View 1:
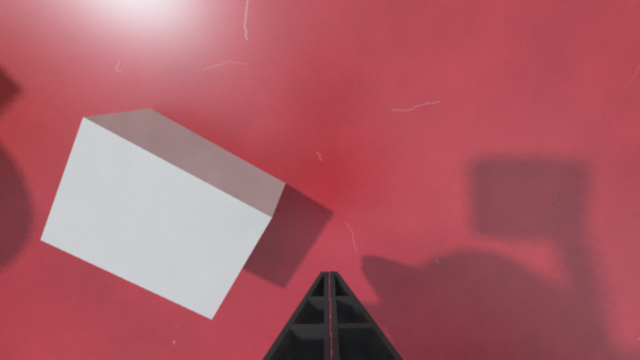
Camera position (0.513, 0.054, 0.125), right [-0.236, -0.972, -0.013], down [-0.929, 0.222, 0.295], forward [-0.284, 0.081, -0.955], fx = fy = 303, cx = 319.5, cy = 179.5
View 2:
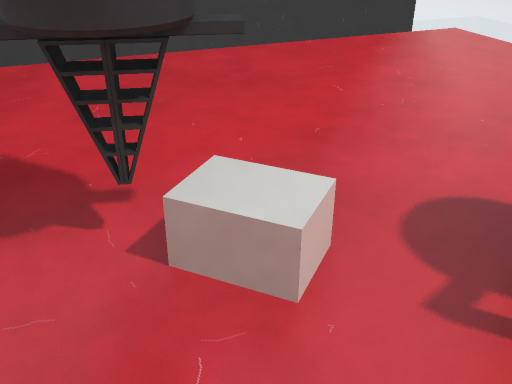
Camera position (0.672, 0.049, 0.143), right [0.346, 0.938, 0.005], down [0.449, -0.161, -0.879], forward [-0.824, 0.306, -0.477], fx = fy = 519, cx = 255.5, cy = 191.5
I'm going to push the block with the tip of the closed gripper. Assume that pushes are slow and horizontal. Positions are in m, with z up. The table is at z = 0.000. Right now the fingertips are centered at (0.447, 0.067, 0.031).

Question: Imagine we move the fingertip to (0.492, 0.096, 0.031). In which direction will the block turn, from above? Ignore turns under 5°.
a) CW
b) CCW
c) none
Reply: b

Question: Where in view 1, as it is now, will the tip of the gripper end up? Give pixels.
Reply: (212, 183)
